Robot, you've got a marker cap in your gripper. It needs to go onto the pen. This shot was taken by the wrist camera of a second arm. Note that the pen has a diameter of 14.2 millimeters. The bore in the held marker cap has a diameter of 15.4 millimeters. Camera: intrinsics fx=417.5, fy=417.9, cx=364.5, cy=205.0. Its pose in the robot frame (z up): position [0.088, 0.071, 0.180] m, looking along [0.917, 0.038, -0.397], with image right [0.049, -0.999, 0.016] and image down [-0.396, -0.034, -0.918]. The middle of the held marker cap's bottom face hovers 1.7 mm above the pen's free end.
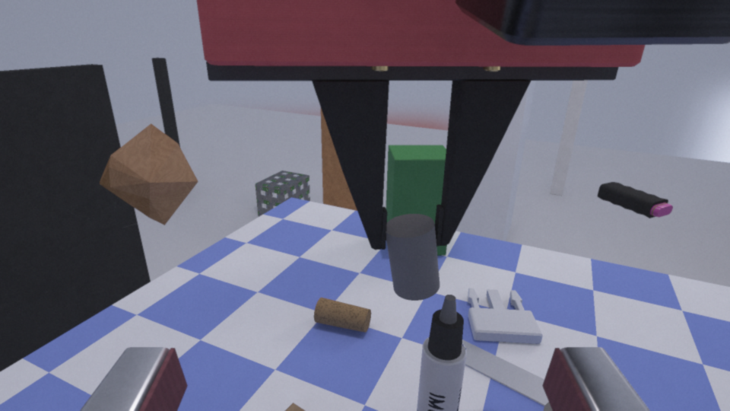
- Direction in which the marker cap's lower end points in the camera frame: [0.15, 0.90, 0.42]
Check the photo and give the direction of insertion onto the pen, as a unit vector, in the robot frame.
[0.00, 0.00, -1.00]
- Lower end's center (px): (416, 286)
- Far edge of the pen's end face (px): (450, 294)
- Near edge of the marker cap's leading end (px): (414, 301)
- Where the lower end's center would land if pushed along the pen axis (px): (416, 289)
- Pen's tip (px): (450, 297)
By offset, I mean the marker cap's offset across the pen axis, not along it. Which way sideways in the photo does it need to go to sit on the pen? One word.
right
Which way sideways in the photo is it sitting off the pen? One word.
left
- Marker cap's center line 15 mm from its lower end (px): (412, 255)
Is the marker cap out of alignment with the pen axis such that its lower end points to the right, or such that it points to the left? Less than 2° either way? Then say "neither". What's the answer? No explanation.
Right
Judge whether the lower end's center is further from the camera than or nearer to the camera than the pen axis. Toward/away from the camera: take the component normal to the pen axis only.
Further
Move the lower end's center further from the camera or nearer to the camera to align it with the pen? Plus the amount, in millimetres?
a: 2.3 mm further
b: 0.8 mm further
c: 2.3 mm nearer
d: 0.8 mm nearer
c
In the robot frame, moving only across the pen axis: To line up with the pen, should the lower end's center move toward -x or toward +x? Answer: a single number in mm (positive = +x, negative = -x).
-4.4
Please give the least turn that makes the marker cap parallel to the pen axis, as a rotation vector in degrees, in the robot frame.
[9, 2, 0]
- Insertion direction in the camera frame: [-0.02, 0.92, 0.40]
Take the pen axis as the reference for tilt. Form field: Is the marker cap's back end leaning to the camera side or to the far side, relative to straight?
The back end leans 3.6° to the camera side.
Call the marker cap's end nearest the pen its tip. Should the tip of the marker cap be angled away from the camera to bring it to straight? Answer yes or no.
no
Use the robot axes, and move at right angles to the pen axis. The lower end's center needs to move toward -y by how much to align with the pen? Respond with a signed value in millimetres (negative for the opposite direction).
13.4
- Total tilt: 9.6°
